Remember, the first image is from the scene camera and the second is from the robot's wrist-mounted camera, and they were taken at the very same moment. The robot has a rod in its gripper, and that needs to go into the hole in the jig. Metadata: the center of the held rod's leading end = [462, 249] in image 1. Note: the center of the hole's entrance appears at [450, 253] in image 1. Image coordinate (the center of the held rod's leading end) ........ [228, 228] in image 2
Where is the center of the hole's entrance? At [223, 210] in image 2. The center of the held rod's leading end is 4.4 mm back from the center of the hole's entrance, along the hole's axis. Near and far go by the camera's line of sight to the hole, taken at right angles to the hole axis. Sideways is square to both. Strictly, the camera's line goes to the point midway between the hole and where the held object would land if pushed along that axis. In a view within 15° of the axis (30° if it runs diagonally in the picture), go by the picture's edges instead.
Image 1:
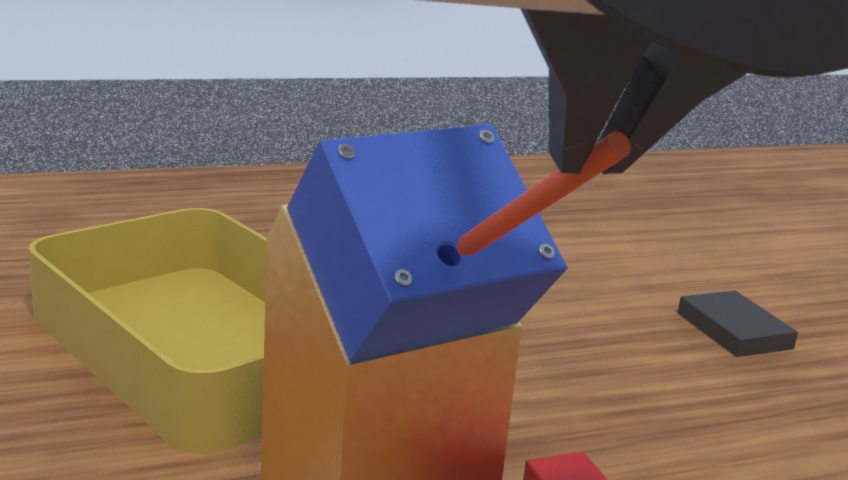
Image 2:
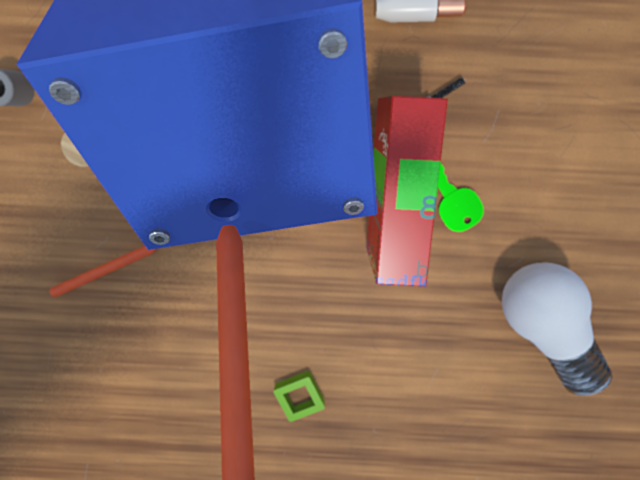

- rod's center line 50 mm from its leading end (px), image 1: [573, 175]
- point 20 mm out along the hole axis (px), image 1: [482, 210]
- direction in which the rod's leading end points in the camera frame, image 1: [-0.46, 0.33, 0.82]
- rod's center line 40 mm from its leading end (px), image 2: [236, 416]
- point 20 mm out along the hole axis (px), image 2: [219, 283]
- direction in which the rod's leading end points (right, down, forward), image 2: [-0.12, -0.90, 0.43]
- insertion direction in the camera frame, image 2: [-0.08, -0.78, 0.63]
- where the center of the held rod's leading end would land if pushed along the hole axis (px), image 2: [229, 214]
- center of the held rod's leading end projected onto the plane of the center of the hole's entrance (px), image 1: [455, 258]
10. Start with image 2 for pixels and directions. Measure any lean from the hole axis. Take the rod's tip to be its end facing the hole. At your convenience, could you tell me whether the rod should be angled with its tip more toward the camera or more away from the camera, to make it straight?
Away
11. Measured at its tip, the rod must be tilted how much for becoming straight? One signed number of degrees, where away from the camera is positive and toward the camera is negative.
+12.8°
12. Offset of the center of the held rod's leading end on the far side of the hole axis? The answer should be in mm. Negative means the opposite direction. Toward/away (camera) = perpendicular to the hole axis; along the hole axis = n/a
1
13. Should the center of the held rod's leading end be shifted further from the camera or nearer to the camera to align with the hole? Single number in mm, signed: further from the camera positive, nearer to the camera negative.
-1
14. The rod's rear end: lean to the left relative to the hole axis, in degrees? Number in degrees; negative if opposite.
-4.6
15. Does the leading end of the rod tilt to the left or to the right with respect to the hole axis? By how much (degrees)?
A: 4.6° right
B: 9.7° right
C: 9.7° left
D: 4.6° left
D
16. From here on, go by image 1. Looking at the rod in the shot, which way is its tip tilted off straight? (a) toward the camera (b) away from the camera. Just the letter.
b
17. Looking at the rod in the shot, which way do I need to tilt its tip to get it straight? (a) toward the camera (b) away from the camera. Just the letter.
a
